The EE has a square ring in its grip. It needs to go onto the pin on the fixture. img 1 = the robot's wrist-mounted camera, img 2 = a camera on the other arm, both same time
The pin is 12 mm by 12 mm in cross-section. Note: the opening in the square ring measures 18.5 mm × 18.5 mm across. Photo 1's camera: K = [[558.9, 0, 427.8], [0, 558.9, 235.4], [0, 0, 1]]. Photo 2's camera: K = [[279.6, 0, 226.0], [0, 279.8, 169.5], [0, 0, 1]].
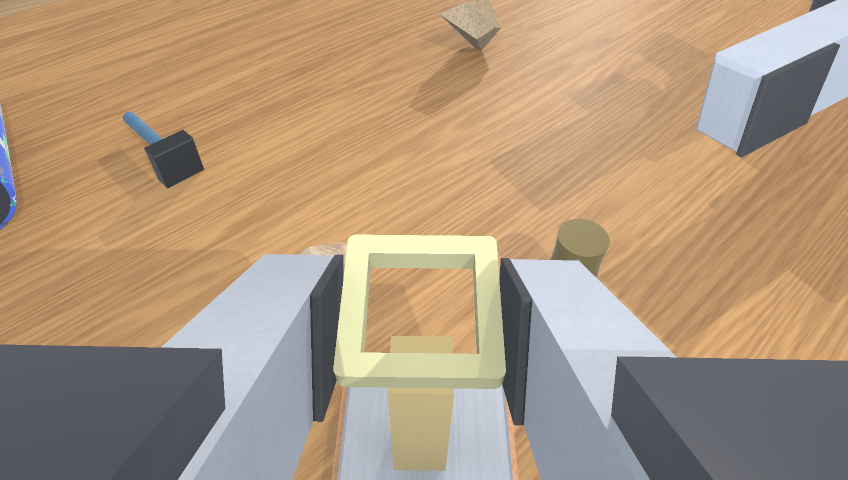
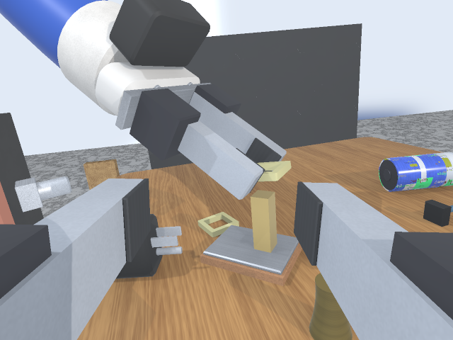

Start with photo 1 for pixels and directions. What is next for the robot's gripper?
Tilt the square ring's top 7 degrees away from the camera, pivoting on its leading end. Then push it straight on.
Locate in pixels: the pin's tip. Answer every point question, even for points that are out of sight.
x=421, y=363
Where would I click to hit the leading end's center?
x=421, y=314
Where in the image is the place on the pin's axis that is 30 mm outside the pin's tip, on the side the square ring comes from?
x=423, y=261
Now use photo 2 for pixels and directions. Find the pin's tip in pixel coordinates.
x=262, y=194
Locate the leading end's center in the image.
x=265, y=174
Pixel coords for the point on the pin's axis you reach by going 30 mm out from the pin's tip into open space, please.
x=260, y=148
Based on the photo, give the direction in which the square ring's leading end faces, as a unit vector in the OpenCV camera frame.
[0.19, 0.96, 0.22]
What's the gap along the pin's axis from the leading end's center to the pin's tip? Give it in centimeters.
1.31 cm
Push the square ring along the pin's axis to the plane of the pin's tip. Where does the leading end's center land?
x=266, y=194
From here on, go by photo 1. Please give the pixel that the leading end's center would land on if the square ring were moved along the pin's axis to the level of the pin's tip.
x=420, y=353
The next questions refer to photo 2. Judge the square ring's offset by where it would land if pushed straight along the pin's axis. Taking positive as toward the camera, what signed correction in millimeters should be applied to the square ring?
-0.7 mm
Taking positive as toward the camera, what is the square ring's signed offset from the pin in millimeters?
+0.7 mm
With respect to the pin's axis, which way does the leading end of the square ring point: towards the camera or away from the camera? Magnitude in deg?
Towards, 3 degrees
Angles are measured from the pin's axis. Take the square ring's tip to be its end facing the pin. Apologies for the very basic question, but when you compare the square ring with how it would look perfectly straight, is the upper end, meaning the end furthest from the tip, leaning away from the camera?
Yes
